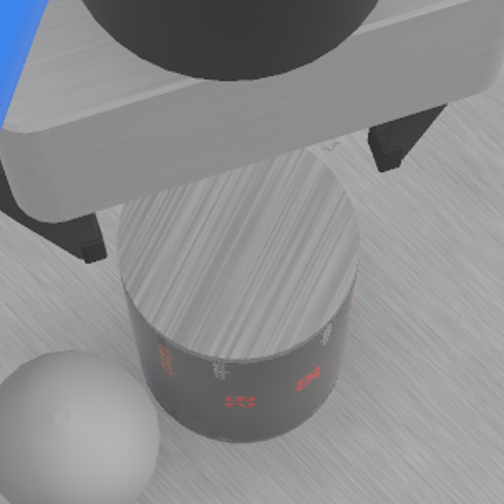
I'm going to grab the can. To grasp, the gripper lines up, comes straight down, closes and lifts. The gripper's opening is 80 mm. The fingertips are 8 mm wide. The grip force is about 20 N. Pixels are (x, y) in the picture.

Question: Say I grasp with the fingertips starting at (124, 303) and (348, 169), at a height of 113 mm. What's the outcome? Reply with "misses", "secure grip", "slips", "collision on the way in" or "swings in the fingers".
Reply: misses
